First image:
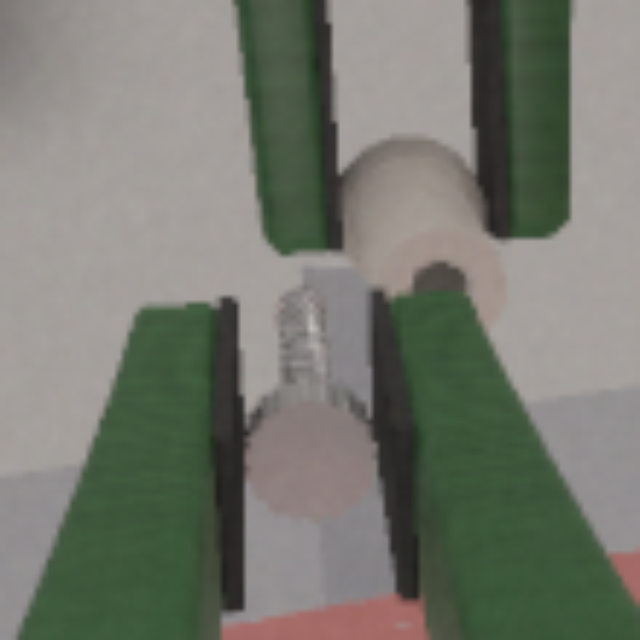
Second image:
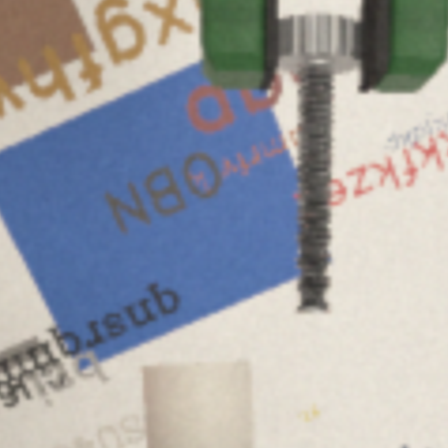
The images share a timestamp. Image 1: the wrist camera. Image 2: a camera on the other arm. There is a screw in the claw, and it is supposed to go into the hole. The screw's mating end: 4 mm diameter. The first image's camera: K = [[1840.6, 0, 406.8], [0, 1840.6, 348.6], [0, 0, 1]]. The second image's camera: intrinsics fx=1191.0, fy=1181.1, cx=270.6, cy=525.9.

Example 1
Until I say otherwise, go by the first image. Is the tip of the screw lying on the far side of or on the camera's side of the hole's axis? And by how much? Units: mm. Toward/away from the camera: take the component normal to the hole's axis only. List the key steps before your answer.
The first image: tip at (300, 306), hole at (440, 292)
The second image: tip at (313, 313), hole at (196, 363)
Let g be the gap along the axis, d the offset away from the first image's camera, and s the offset to the right in the first image
s ≈ -11.9 mm
In the first image it looks -3.4 mm out along the axis: 0.39 g + 0.92 d + 0.09 s = -3.4
In the second image it looks 4.7 mm out along the axis: 1.0 g = 4.7
Solving: g = 4.7 mm, d = -4.5 mm
Answer: camera's side, 4.5 mm
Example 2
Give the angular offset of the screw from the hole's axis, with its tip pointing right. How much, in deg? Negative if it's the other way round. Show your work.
Tip at (300, 306)
20 mm back along its center line: (307, 405)
If it were straight, that would be at (321, 405)
The difference has a component of 13.9 px left
At about 13.42 px/mm, that's 13.9 / 13.42 = 1.0 mm
Its rear end leans asin(1.0 / 20) = 3° that way, so its tip points right
Answer: 3
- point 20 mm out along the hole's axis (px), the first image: (479, 385)
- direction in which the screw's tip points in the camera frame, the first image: [-0.08, -0.39, 0.92]
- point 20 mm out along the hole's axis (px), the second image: (186, 173)
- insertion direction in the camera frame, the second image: [0.04, 0.99, 0.14]
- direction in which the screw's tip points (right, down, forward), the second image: [-0.01, 0.99, 0.14]
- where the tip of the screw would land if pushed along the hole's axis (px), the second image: (314, 357)
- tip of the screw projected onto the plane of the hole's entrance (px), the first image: (296, 286)
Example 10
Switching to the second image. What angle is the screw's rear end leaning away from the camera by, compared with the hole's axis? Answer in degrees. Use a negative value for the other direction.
0
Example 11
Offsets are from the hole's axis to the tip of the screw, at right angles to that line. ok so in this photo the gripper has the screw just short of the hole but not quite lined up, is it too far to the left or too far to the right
too far to the right
